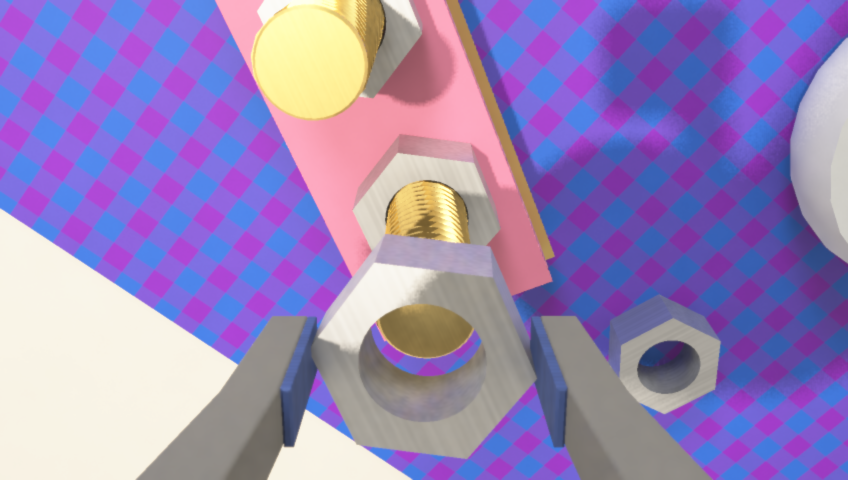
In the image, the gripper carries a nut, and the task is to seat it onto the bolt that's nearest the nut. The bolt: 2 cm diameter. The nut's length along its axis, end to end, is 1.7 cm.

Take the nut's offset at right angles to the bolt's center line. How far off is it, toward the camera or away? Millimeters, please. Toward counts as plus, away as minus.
+2.0 mm

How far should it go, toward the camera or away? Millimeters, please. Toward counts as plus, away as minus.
-2.0 mm

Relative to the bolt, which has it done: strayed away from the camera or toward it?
toward

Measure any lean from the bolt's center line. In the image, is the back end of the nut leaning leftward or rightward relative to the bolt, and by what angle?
Leftward, 3°

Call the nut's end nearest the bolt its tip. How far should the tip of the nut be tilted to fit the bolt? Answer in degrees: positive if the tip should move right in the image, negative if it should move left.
-3°

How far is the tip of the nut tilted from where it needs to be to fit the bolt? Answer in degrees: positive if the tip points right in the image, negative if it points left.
+3°

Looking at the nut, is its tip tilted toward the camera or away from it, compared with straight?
away
